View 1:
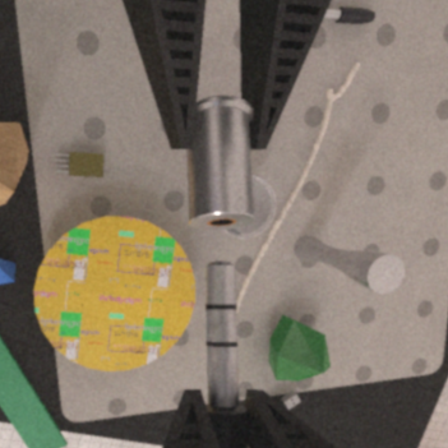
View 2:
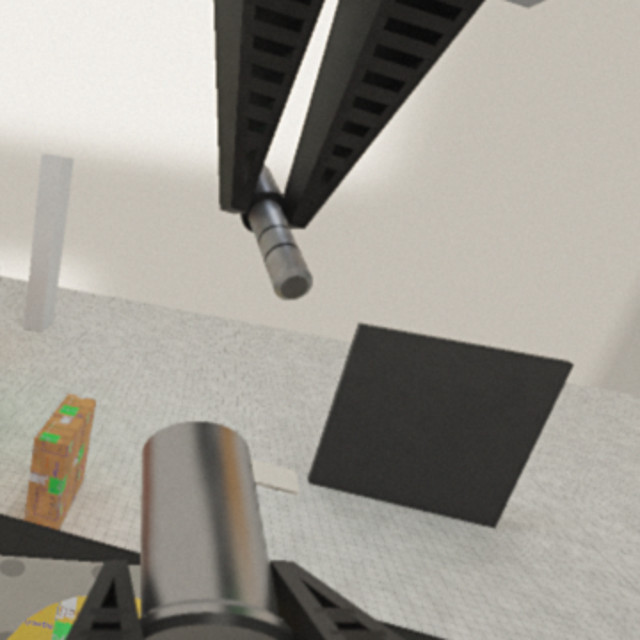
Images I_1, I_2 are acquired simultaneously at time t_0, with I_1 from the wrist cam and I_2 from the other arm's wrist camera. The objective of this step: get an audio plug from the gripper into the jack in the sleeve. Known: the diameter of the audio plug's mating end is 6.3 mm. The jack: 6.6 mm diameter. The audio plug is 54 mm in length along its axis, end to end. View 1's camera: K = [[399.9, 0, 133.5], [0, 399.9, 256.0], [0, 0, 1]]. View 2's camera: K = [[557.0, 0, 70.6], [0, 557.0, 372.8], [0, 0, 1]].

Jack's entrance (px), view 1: (221,222)
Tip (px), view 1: (219,262)
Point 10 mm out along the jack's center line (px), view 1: (223,256)
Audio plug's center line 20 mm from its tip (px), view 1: (222,358)
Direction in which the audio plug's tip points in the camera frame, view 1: [0.00, -0.99, 0.13]
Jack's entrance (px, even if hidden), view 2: (194,455)
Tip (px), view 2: (294,287)
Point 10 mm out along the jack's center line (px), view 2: (190,414)
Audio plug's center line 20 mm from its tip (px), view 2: (272,234)
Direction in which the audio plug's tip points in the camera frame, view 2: [-0.10, 0.63, -0.77]
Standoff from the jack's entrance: 16.3 mm
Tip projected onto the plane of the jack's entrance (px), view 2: (316,350)
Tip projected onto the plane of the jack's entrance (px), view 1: (216,189)

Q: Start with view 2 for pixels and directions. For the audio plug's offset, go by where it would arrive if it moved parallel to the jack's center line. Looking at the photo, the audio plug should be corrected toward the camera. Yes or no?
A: No

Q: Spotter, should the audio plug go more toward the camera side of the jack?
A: No

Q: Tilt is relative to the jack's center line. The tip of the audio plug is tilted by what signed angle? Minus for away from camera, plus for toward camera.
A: +3°

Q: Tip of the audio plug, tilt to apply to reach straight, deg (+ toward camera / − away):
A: -3°

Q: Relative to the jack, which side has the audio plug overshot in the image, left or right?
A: Right
